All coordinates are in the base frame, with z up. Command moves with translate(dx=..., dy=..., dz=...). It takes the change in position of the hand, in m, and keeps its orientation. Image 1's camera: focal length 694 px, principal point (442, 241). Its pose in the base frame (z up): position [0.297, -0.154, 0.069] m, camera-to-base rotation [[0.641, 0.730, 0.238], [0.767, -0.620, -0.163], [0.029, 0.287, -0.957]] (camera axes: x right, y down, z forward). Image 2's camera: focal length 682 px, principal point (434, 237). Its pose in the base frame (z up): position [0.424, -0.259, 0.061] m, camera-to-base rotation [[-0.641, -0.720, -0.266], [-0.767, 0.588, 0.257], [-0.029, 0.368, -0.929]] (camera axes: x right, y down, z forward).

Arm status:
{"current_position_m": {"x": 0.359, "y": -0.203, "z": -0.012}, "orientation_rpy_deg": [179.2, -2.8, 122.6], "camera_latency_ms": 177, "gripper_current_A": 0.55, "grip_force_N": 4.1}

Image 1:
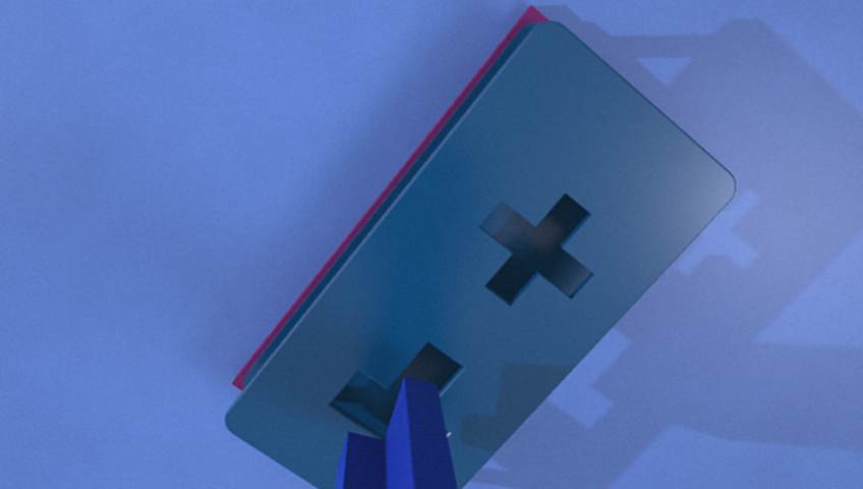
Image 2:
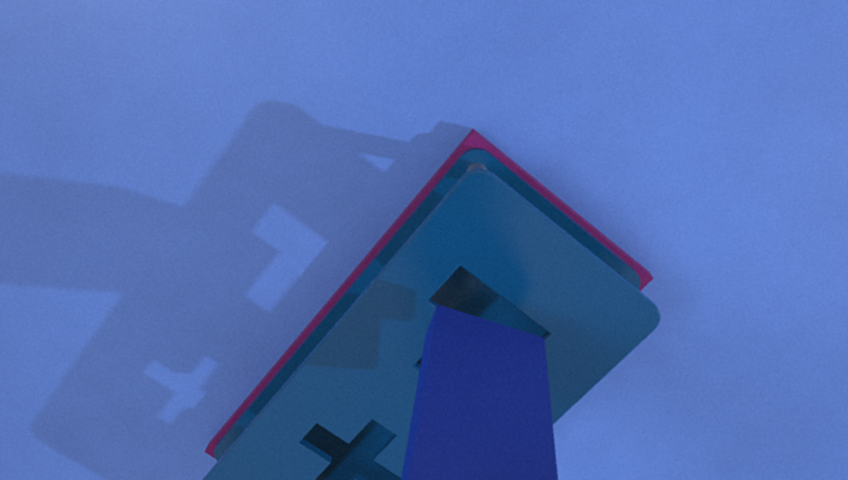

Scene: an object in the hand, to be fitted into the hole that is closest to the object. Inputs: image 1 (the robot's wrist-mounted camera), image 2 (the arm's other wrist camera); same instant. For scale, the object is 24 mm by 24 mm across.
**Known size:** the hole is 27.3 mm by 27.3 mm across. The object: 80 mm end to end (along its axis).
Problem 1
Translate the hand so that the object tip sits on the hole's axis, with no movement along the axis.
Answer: translate(dx=0.000, dy=0.002, dz=0.000)
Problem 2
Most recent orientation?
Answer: [179.2, -2.8, 122.6]
